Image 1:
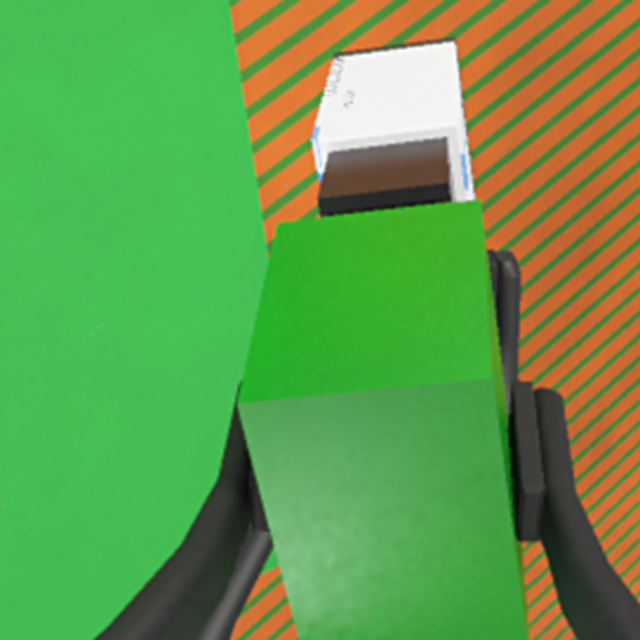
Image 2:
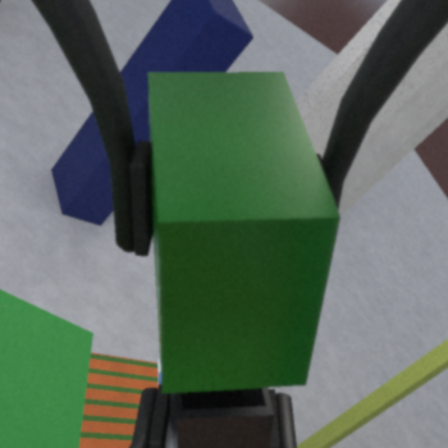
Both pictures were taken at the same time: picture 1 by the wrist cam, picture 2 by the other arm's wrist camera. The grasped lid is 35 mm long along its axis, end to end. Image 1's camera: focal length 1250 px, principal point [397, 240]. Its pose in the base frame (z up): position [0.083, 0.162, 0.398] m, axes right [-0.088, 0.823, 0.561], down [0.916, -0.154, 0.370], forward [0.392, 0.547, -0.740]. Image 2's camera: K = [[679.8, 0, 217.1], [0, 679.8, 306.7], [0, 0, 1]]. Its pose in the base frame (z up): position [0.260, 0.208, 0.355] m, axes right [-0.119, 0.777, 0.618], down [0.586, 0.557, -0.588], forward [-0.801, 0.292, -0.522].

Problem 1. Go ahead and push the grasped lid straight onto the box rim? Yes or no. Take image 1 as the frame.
No. Swing the grasped lid's back end 7° nearer to the camera, pivoting on its leading end. Then push it straight on.
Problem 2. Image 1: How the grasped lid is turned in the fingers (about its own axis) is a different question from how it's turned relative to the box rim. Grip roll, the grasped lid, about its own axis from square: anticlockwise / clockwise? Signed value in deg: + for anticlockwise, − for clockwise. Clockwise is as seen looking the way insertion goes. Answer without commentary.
10
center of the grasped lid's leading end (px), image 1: [404, 359]
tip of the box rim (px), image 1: [402, 317]
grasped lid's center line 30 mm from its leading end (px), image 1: [398, 529]
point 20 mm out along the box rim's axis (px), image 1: [399, 392]
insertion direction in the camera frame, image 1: [0.02, -0.39, 0.92]
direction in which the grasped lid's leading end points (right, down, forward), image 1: [0.03, -0.50, 0.86]
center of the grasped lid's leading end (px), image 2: [220, 300]
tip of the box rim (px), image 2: [215, 350]
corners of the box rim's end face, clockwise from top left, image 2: [166, 297], [245, 295], [274, 414], [177, 419]
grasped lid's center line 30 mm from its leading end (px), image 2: [229, 161]
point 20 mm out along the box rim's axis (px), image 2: [220, 265]
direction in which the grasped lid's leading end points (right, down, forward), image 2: [-0.04, 0.72, 0.69]
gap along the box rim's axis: 12.0 mm
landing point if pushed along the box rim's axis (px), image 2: [217, 350]
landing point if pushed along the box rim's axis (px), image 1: [406, 316]
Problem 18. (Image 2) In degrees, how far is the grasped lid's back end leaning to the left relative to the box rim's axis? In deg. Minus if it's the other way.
0
